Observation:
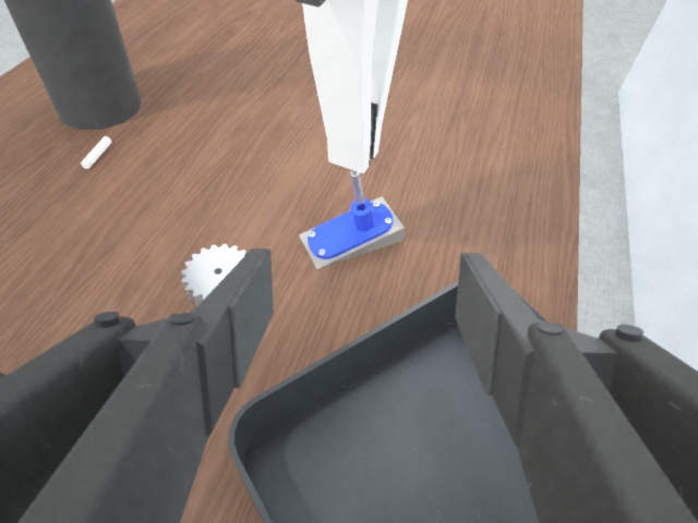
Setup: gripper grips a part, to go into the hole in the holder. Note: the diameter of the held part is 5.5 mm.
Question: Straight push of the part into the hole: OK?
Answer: Yes. It's lined up and straight, so push it straight in.
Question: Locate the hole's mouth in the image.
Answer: [361, 206]
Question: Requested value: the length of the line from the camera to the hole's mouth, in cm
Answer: 31.6 cm
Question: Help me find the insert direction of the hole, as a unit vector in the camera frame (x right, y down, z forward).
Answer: [0.15, 0.55, 0.82]
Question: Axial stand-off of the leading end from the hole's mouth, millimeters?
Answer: 5.3 mm
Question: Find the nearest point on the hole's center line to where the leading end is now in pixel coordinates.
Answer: [360, 201]
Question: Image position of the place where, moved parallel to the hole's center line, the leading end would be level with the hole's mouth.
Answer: [361, 207]
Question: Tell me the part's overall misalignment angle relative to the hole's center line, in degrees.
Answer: 0
